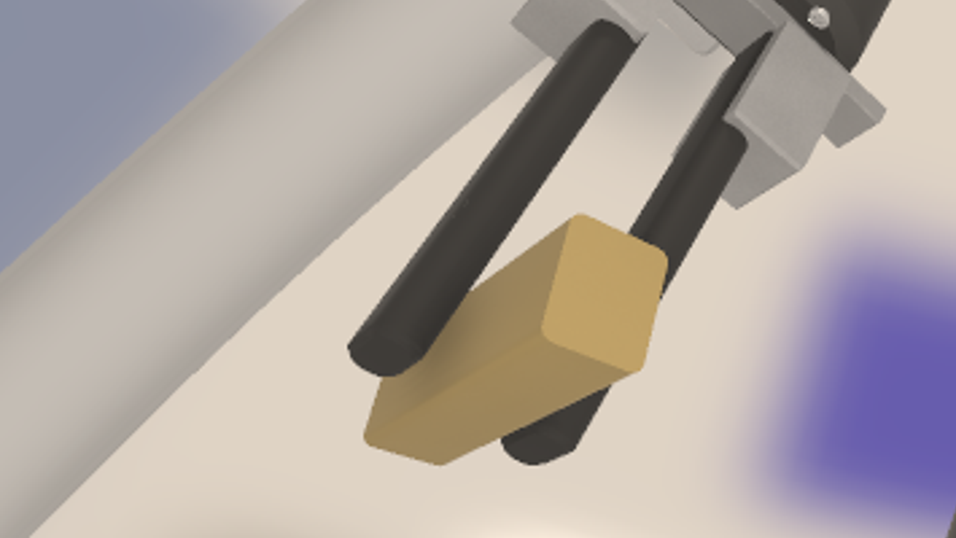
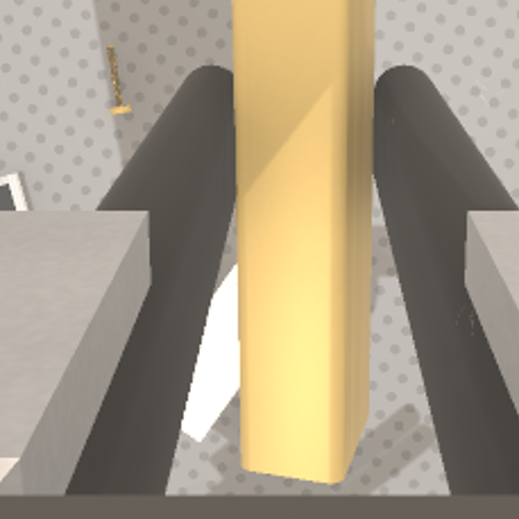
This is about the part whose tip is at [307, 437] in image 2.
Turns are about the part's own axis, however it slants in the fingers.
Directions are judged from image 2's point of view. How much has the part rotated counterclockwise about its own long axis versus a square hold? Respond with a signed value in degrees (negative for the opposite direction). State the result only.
-15
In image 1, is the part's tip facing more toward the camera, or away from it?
Toward
